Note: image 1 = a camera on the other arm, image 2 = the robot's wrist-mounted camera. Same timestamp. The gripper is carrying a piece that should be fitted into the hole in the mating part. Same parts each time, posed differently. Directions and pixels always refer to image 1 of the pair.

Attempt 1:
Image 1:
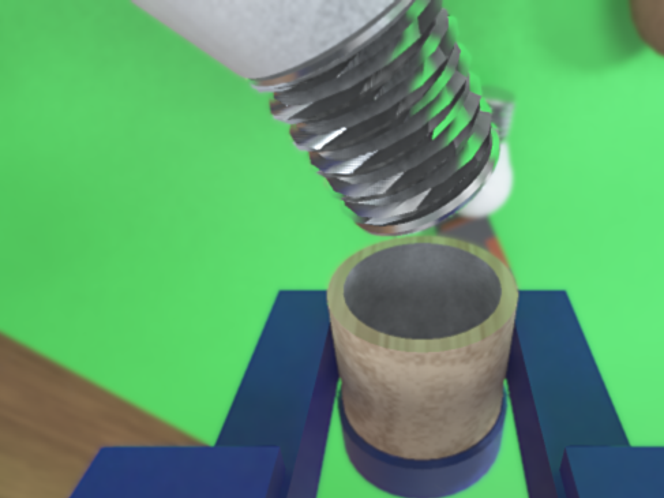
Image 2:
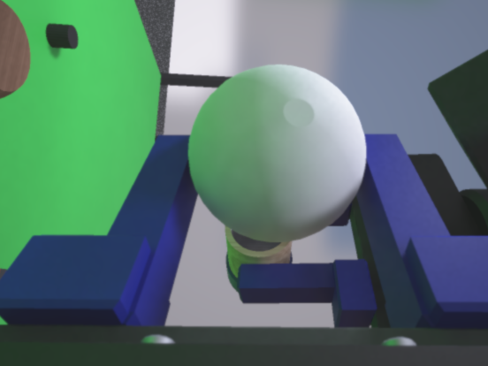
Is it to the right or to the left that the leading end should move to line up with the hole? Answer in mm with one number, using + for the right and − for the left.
0
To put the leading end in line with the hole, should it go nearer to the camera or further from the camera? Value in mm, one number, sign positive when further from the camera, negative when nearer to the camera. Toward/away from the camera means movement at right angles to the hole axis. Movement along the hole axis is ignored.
-4
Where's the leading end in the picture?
(422, 177)
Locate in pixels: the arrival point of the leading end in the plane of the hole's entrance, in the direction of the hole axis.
(422, 273)
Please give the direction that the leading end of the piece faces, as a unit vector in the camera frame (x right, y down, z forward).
[0.42, 0.56, 0.71]
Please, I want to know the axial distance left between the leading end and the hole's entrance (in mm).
18 mm

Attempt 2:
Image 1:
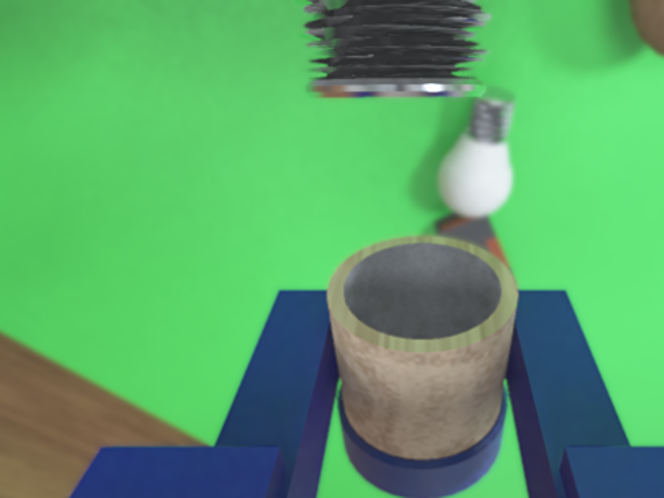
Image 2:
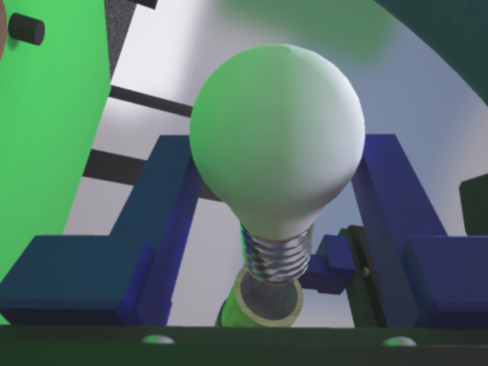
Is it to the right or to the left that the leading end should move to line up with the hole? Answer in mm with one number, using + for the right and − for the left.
4
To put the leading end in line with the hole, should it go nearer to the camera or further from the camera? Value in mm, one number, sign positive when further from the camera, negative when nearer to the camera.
-6
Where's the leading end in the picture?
(396, 97)
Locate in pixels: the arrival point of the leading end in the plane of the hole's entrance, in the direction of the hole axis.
(401, 266)
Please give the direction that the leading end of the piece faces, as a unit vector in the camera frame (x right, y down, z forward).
[0.01, 0.91, 0.40]
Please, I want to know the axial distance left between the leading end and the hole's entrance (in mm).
29 mm

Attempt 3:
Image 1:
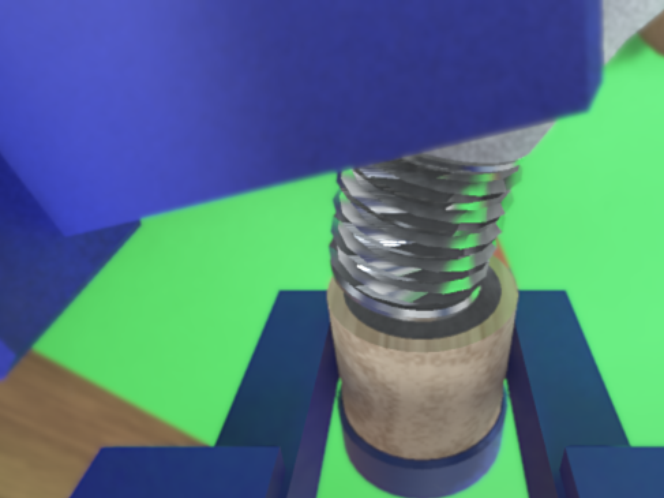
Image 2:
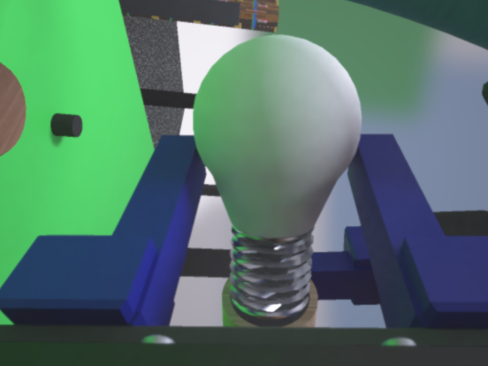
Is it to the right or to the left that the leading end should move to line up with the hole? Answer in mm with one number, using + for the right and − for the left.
3
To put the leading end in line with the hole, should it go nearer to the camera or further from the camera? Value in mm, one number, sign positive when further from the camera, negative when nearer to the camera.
0
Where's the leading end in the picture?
(405, 273)
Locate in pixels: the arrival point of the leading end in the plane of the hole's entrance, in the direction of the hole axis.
(405, 285)
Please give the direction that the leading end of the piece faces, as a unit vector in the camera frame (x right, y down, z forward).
[-0.20, 0.73, 0.65]
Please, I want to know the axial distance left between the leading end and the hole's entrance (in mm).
3 mm

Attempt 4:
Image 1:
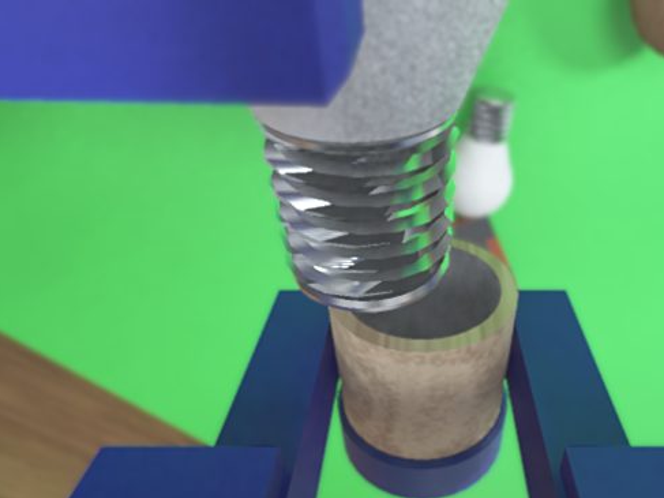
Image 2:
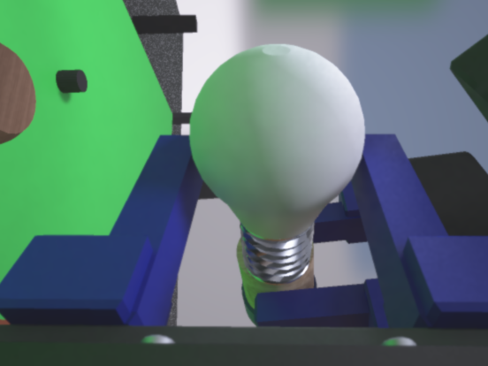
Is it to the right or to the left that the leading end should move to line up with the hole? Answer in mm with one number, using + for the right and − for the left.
8
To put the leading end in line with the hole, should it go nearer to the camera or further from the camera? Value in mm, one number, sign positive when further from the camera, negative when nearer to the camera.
0
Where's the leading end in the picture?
(370, 260)
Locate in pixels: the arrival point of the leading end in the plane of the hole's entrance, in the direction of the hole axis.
(372, 289)
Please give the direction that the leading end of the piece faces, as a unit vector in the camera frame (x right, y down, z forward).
[-0.01, 0.71, 0.71]
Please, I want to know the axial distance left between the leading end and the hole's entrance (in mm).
6 mm
